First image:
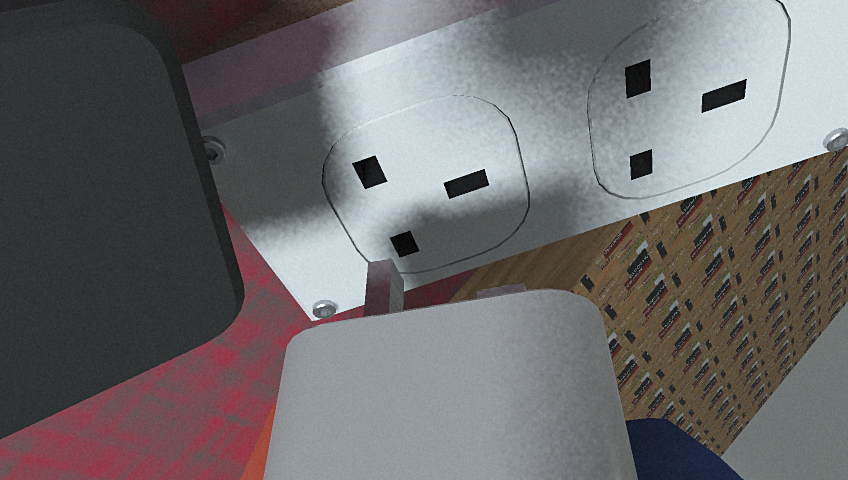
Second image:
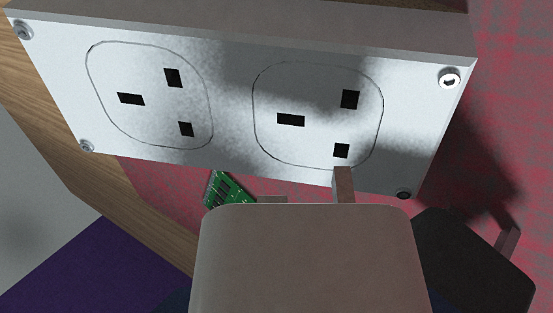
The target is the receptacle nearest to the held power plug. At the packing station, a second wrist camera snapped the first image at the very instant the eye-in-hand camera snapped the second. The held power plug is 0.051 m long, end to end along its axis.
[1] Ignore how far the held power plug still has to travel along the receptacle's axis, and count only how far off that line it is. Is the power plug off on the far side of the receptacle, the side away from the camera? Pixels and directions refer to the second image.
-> Yes
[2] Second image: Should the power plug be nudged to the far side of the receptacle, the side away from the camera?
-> No
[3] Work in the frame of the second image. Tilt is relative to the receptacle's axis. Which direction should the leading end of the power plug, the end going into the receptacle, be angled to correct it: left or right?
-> right
